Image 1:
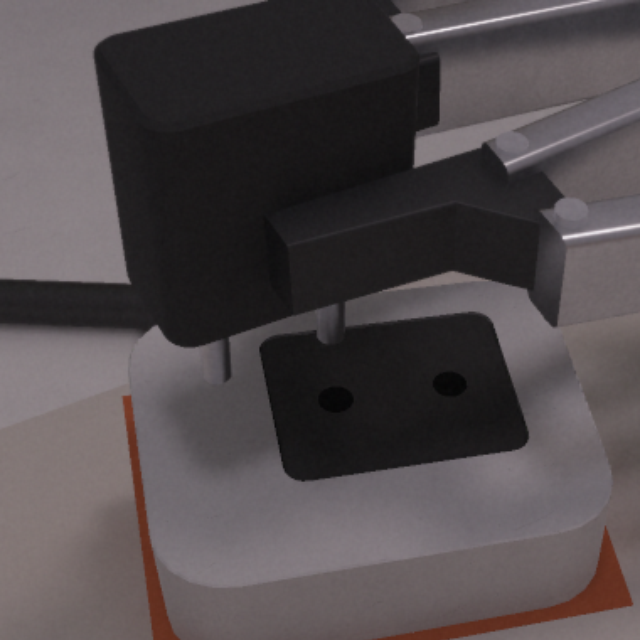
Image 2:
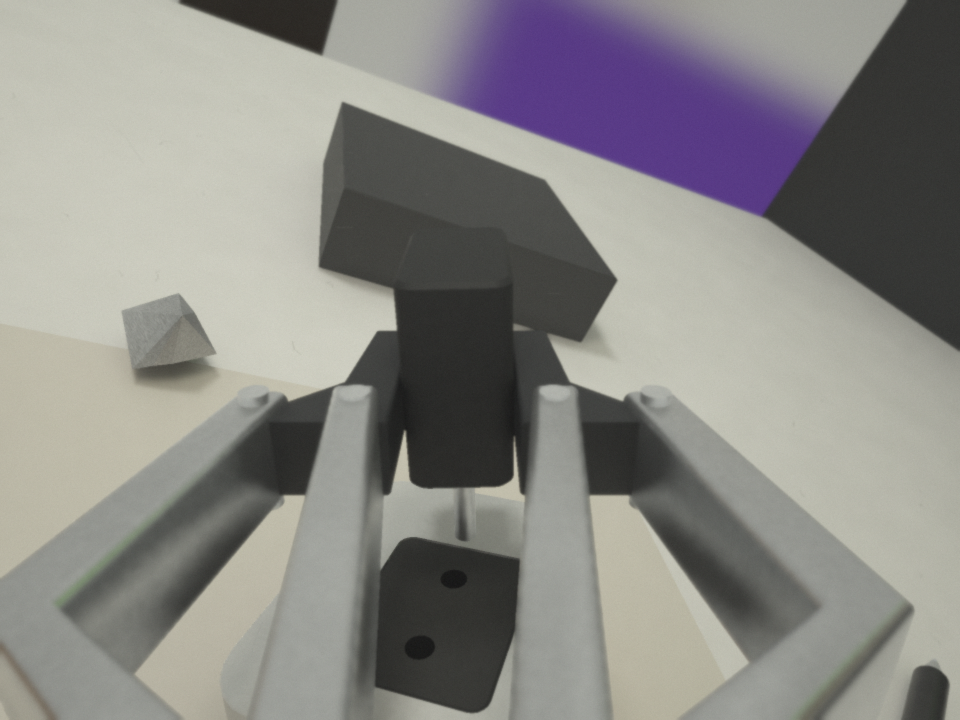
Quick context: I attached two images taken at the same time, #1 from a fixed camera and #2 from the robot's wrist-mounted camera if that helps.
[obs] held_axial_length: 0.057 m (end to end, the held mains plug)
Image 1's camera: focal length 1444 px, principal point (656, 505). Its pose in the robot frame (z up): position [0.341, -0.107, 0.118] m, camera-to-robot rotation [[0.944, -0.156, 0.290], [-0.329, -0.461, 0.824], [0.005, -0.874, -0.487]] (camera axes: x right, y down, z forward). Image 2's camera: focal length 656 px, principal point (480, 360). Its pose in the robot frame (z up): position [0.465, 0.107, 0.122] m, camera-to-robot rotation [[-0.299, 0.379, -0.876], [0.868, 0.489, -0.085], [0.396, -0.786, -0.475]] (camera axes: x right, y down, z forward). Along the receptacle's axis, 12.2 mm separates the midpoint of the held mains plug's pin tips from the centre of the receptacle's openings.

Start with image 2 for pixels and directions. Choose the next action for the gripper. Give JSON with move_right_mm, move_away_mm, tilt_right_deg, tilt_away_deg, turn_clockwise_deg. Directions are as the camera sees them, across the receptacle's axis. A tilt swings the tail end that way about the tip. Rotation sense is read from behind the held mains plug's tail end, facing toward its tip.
{"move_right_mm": -6.4, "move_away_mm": -17.4, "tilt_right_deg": 2, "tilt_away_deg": 1, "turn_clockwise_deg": 17}
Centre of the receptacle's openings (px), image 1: (393, 391)
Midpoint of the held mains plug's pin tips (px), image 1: (275, 355)
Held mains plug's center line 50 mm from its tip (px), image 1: (263, 92)
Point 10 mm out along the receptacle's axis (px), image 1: (393, 350)
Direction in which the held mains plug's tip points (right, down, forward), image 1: [-0.18, 0.60, 0.78]
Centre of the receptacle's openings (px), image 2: (437, 610)
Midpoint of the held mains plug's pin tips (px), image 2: (466, 506)
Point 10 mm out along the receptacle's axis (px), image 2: (436, 571)
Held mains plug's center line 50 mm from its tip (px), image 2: (457, 286)
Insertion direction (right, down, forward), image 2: [0.00, 0.92, 0.40]
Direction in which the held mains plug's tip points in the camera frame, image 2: [0.03, 0.91, 0.42]
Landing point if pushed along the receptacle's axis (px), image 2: (466, 551)
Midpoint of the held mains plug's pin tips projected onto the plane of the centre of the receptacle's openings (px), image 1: (279, 407)

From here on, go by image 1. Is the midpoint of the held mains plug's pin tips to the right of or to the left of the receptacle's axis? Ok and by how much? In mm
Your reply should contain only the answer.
Left, 18.3 mm

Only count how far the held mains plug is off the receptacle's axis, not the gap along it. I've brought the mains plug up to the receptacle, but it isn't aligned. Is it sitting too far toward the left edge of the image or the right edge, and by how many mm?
The left edge, 18.3 mm
